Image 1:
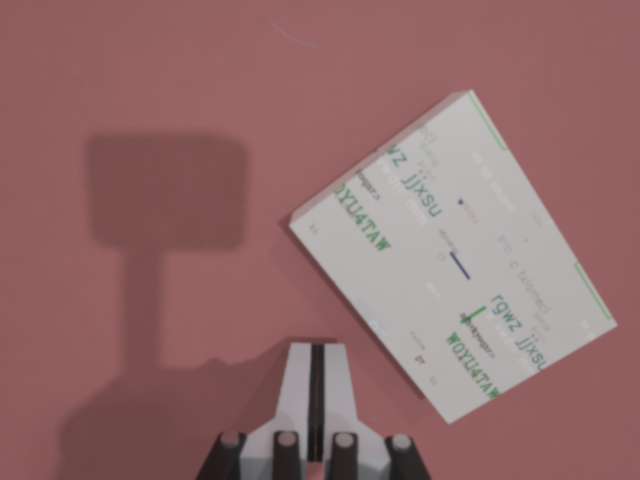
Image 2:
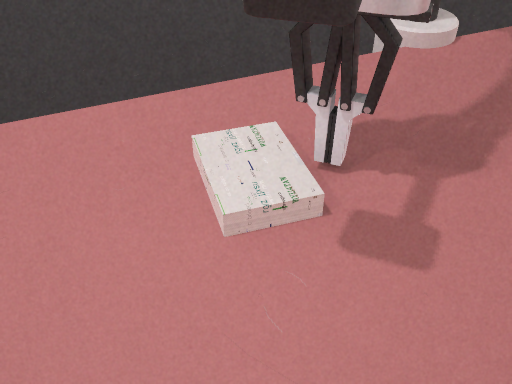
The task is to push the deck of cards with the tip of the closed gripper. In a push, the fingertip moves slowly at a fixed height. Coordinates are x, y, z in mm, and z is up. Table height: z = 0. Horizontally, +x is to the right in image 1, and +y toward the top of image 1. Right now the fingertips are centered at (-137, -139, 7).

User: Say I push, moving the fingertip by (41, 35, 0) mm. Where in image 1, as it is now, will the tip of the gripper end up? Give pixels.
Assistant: (432, 274)

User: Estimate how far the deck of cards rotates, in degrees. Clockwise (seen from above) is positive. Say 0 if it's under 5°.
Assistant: 0

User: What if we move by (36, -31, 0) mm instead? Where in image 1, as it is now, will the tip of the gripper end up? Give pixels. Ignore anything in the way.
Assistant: (407, 428)
